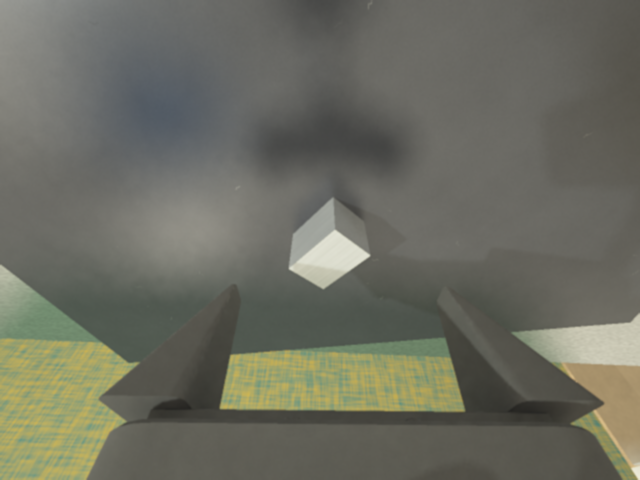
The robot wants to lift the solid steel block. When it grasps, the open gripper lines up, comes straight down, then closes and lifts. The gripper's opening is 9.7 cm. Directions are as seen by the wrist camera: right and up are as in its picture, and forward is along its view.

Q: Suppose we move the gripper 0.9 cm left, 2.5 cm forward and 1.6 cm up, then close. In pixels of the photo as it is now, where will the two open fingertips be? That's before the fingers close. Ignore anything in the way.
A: [236, 256] and [405, 258]

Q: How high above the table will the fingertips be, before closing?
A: 2.9 cm

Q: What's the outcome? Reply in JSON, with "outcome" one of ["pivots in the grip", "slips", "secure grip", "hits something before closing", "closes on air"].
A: {"outcome": "secure grip"}
